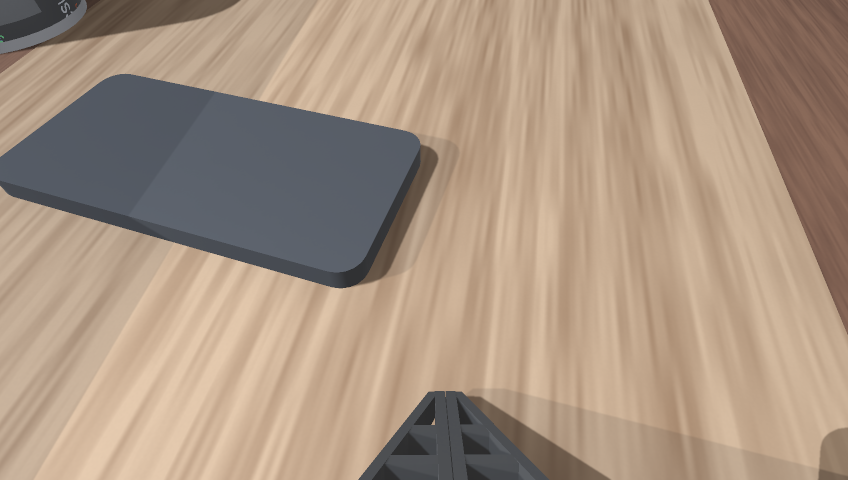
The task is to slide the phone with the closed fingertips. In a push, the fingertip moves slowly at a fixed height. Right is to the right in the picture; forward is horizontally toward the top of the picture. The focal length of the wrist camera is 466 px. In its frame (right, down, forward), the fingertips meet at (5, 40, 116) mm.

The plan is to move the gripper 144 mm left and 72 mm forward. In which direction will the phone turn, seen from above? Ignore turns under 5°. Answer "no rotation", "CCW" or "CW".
no rotation

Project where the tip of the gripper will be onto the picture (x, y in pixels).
(22, 194)

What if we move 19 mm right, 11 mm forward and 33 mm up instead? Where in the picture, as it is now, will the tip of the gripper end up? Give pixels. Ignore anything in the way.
(540, 290)
